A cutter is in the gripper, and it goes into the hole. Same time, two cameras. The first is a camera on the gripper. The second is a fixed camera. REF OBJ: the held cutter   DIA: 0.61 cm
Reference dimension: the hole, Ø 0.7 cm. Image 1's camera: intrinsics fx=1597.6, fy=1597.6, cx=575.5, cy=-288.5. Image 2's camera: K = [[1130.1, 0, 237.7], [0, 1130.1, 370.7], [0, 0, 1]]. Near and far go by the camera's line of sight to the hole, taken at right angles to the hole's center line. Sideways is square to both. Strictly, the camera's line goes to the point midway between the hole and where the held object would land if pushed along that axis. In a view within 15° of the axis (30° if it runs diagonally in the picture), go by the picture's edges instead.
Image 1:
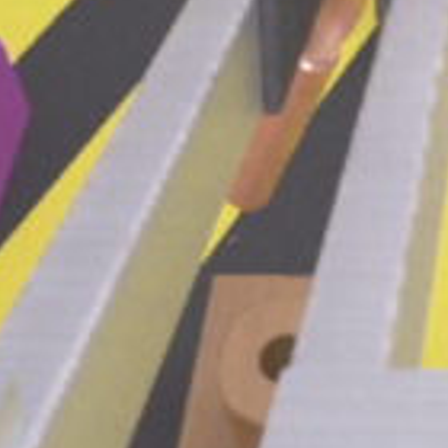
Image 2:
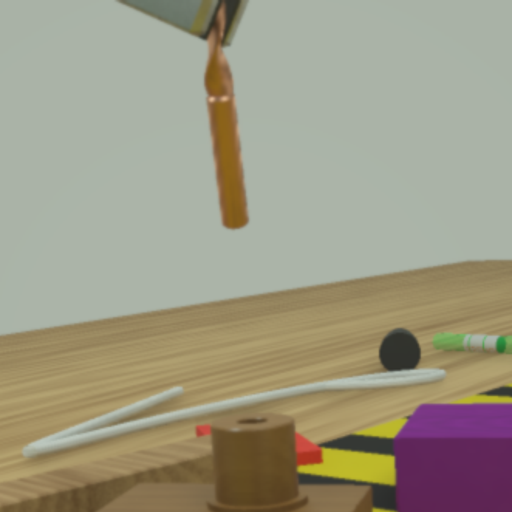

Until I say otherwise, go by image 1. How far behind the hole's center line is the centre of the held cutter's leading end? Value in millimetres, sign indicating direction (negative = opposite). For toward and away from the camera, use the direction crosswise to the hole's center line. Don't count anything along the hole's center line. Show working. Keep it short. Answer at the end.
Image 1: lower end at (244, 191), hole at (283, 357)
Image 2: lower end at (235, 224), hole at (252, 420)
Let g be the gap along the axis, d the offset away from image 1's camera, and s the offset to the right in image 1
s ≈ 0.3 mm
In image 1 it looks 19.9 mm out along the axis: 0.47 g + 0.88 d = 19.9
In image 2 it looks 43.1 mm out along the axis: 0.98 g + 0.02 d - 0.18 s = 43.1
Solving: g = 44.1 mm, d = -0.9 mm
Answer: -0.9
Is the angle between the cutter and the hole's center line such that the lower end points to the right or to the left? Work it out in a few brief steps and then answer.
Lower end at (244, 191)
30 mm back along its center line: (318, 43)
If it were straight, that would be at (206, 42)
The difference has a component of 107.8 px to the right
At about 9.22 px/mm, that's 107.8 / 9.22 = 11.7 mm
Its upper end leans asin(11.7 / 30) = 23° that way, so its lower end points to the left
Answer: Left
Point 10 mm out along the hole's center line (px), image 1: (274, 322)
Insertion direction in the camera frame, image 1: [0.00, 0.75, 0.66]
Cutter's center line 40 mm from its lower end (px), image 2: (214, 42)
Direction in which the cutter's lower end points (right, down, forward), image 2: [0.11, 0.85, 0.52]
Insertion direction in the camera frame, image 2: [0.06, 0.99, 0.14]
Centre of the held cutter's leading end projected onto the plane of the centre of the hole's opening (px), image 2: (248, 421)
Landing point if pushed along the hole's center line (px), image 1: (287, 363)
